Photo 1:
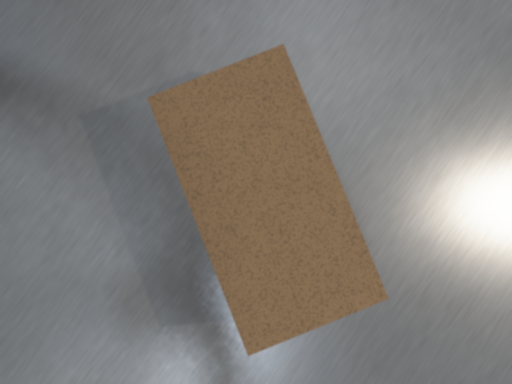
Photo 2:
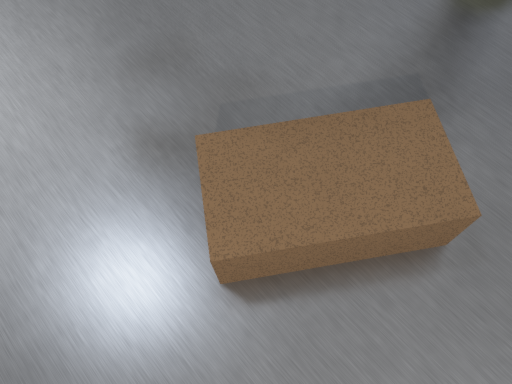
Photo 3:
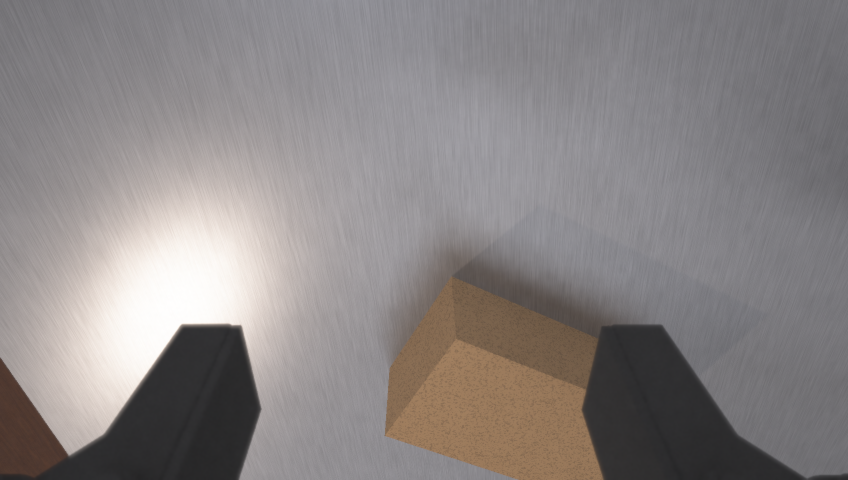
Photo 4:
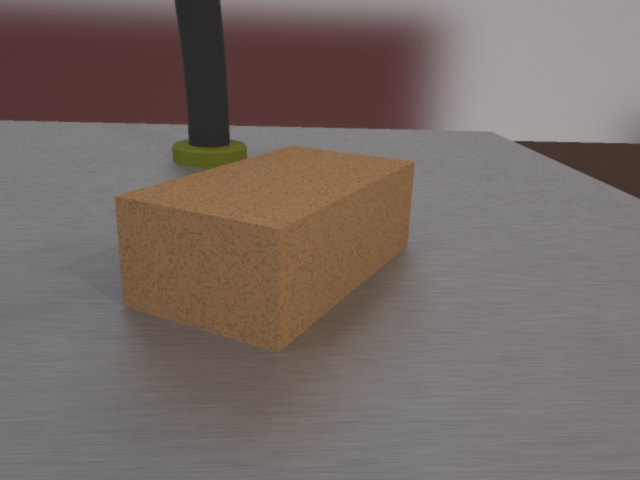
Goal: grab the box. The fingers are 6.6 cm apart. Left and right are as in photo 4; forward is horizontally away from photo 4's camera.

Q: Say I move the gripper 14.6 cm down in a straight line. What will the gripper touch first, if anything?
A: Nothing
